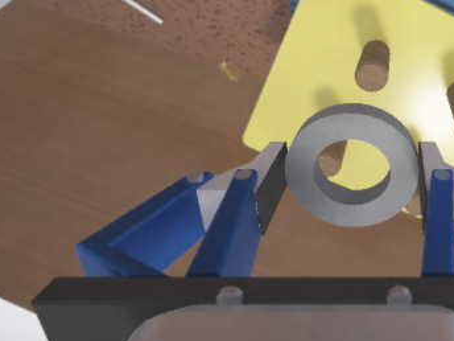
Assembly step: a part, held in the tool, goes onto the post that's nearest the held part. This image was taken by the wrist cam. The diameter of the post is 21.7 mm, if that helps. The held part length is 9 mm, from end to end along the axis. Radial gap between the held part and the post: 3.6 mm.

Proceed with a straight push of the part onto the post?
Yes. It's lined up and straight, so guide it straight on.

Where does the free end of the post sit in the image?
[371, 77]

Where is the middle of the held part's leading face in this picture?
[354, 159]

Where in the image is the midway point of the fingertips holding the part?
[353, 159]

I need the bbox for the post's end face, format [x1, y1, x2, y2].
[357, 64, 385, 90]

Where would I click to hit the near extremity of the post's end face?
[373, 64]

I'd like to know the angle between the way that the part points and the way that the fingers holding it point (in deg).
0.0

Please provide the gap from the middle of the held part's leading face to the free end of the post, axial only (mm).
82

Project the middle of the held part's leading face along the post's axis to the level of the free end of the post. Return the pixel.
[371, 79]
